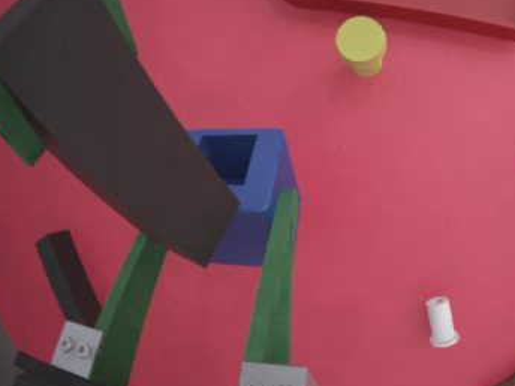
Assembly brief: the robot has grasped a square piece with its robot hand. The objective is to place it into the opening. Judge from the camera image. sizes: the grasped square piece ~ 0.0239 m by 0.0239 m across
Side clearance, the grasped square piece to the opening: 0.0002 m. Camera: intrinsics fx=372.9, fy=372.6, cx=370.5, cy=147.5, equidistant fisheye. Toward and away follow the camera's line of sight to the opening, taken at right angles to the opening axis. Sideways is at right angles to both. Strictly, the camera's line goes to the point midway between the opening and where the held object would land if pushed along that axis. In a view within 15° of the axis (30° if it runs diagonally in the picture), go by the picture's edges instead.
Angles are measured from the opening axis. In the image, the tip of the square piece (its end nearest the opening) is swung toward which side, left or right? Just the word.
right
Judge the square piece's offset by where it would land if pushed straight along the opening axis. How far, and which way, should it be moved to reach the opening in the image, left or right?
19.1 mm right
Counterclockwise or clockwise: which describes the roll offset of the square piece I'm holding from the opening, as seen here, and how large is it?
Clockwise, 19.3°.
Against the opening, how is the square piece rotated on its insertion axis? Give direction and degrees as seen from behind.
Clockwise 19.3°
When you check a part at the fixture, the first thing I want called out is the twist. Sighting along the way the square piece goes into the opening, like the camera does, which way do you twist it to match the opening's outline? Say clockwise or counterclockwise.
counterclockwise
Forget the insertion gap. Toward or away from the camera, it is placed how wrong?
Too much toward the camera
